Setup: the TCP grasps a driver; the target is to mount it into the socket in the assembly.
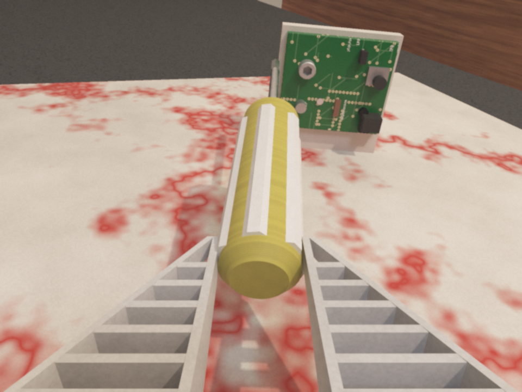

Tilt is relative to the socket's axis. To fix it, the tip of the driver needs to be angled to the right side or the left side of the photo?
It needs to be angled to the left side.

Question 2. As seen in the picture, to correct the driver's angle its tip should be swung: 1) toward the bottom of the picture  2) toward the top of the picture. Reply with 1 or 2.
1

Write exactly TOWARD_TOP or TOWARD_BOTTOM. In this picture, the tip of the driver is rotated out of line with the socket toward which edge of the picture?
TOWARD_TOP

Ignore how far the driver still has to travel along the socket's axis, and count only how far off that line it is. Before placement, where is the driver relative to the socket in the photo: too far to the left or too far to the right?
It's too far to the left.

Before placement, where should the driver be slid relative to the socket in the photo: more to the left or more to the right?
It should be slid more to the right.

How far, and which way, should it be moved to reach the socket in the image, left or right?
15.6 mm right

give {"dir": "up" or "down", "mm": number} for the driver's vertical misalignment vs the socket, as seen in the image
{"dir": "up", "mm": 5.5}

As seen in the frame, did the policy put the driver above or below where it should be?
Above

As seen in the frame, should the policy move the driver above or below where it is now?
Below
